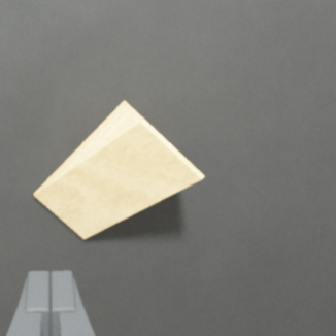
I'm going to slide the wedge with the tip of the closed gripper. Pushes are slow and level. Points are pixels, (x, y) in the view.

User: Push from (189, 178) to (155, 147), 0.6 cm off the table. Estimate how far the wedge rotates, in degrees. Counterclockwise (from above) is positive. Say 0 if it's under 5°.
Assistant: 26
